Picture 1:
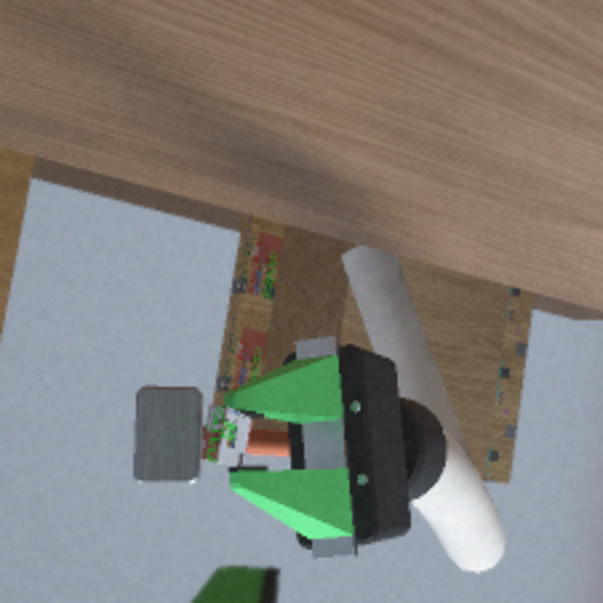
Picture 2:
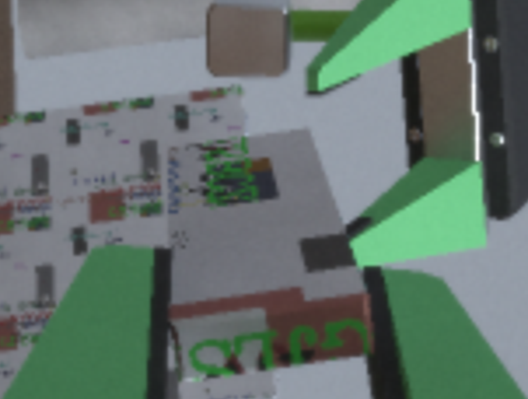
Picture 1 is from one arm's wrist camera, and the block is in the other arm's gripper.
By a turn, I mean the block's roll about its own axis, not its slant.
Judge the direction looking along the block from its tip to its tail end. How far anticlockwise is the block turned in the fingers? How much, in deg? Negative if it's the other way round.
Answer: -13.8

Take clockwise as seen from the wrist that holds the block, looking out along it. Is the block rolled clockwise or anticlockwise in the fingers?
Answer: Anticlockwise

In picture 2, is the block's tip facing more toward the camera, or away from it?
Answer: Away
